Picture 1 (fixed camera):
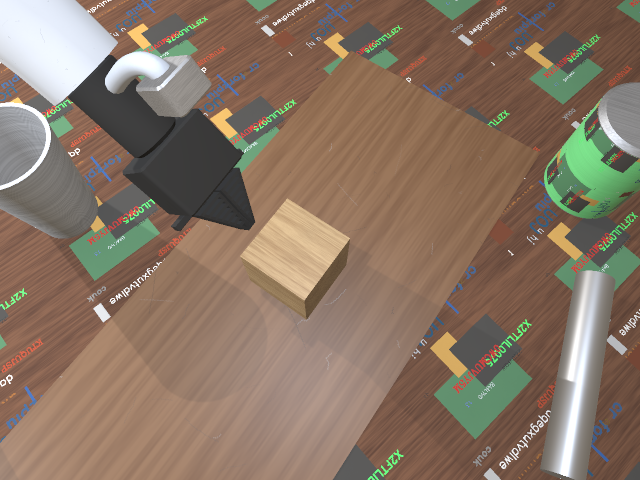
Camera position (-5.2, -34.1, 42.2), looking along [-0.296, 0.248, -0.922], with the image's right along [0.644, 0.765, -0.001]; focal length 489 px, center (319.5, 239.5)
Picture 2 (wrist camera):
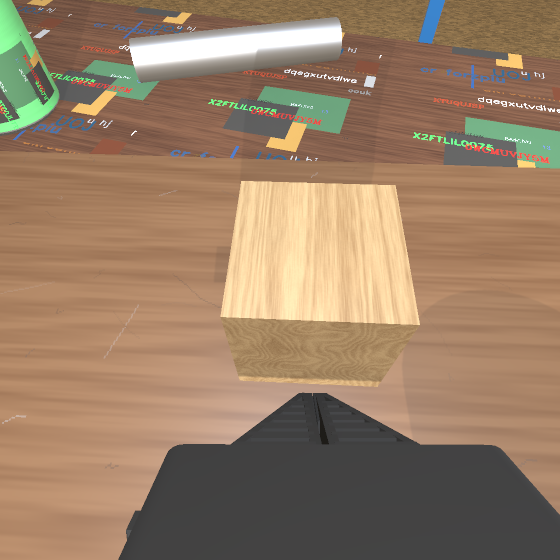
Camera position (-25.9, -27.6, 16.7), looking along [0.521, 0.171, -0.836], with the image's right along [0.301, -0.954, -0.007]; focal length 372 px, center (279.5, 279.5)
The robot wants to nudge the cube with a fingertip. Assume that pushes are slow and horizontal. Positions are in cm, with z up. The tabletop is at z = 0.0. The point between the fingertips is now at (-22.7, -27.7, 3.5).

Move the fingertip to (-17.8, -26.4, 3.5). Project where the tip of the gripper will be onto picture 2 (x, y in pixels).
(313, 289)

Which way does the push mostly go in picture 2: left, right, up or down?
up

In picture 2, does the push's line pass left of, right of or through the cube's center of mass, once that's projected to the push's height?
Through it

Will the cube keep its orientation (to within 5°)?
Yes
